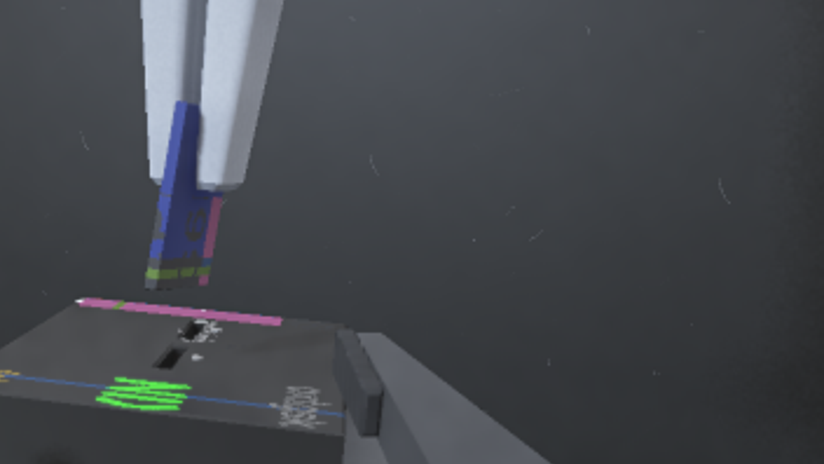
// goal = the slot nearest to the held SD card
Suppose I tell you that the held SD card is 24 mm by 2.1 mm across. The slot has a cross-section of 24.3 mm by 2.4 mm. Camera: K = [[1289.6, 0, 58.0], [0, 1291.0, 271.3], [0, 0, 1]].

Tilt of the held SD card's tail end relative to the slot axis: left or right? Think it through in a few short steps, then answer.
Lower end at [177, 286]
10 mm back along its center line: [186, 231]
If it were straight, that would be at [181, 230]
The difference has a component of 4.9 px right
At about 5.68 px/mm, that's 4.9 / 5.68 = 0.9 mm
Its tail end leans asin(0.9 / 10) = 5° that way, so its lower end points left
=> right
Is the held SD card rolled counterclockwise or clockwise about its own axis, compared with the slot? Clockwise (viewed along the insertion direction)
clockwise
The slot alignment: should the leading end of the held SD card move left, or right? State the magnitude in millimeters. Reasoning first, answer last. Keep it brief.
Lower end at [177, 286], slot at [171, 355]
Gap along the axis ≈ 12.5 mm
Pushed straight in, it lands at [171, 355]
Its miss has a component of 0.0 px left
Scale that way ≈ 5.62 px/mm
Offset = 0.0 / 5.62 = 0.0 mm
=> 0.0 mm
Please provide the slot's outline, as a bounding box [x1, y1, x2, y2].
[154, 344, 186, 368]
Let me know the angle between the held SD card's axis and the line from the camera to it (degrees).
83
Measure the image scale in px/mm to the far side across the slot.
1.0
